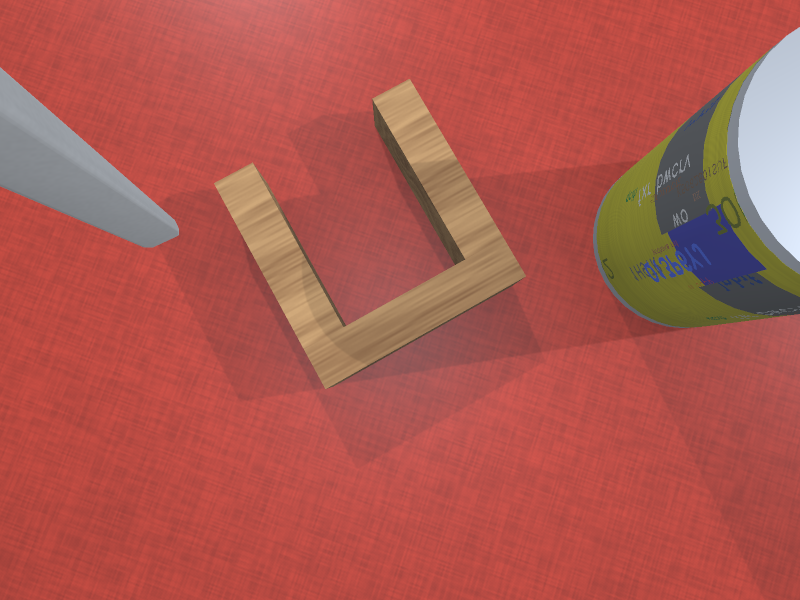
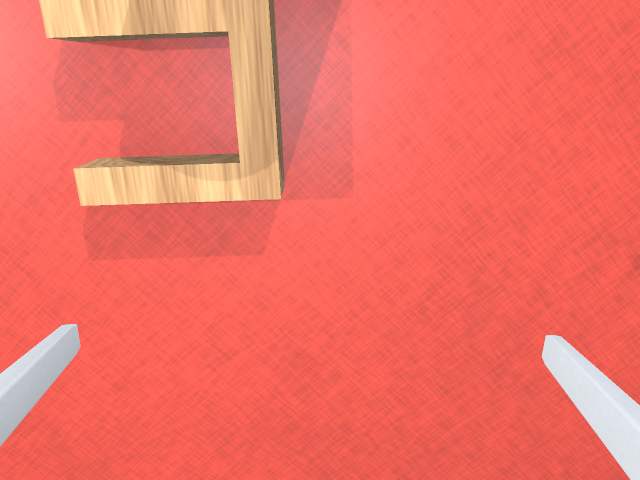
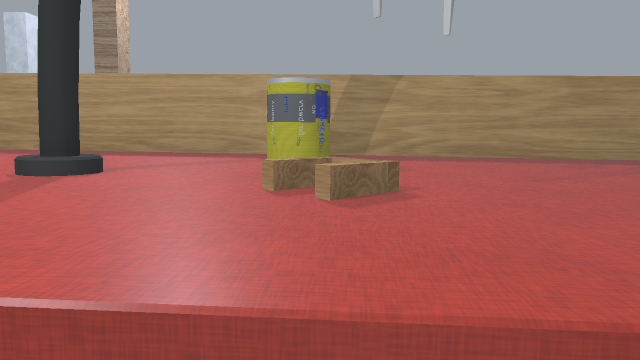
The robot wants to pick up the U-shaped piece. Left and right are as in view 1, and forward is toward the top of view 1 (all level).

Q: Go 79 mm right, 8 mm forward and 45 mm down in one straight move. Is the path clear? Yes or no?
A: Yes
